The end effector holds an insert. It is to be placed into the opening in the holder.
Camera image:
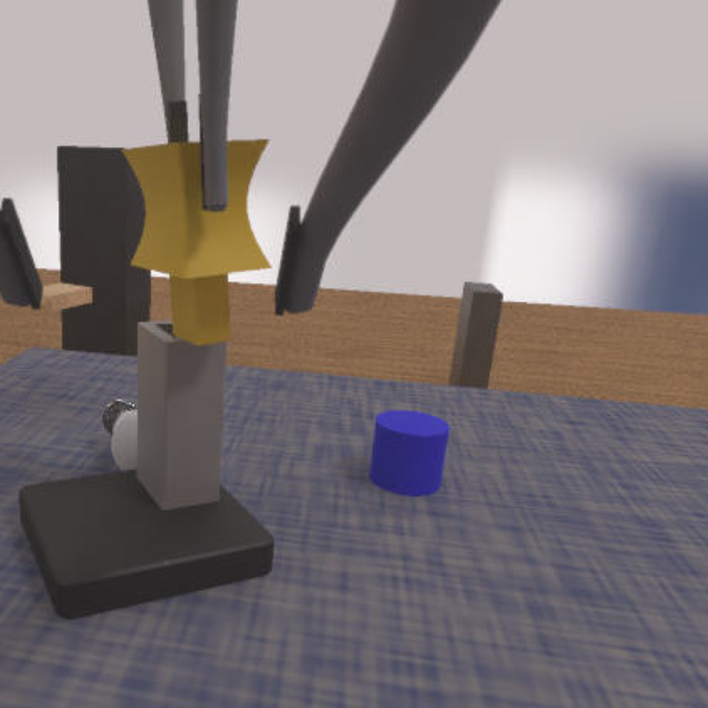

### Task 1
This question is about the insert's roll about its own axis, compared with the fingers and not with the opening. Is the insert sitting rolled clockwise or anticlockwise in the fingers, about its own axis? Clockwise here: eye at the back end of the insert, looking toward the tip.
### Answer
anticlockwise
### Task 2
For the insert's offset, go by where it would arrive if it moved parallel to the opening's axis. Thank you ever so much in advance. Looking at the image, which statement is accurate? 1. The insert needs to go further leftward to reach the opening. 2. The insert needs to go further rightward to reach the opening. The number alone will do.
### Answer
1
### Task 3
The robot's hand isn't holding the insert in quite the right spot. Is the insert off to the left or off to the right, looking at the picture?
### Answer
It's off to the right.
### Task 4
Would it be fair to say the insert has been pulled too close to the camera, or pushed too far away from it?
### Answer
pulled
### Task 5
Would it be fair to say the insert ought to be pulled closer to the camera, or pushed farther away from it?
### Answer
pushed
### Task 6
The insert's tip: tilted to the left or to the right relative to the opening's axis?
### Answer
right
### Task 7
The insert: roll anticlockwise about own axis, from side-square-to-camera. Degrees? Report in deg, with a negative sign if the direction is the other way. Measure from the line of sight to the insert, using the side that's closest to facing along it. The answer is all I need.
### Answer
26
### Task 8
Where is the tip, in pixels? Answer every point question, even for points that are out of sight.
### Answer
(201, 338)
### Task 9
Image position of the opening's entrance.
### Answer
(181, 329)
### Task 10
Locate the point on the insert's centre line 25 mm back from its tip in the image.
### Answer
(197, 258)
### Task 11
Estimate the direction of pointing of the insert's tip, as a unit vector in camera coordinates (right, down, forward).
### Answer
[0.05, 0.95, 0.30]
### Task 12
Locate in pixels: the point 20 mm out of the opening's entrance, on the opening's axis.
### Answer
(182, 270)
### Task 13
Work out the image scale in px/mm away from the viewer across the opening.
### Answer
0.7
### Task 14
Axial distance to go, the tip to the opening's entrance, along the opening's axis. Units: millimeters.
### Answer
0.9 mm
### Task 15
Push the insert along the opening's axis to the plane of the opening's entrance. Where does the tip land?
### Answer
(201, 340)
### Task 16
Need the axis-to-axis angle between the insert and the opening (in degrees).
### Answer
5
